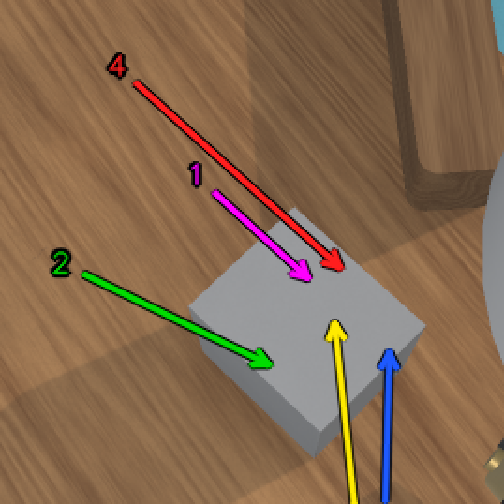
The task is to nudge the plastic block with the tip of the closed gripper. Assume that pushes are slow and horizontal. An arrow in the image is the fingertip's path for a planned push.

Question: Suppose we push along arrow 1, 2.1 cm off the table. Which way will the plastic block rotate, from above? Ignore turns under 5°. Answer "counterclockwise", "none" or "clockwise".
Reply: clockwise
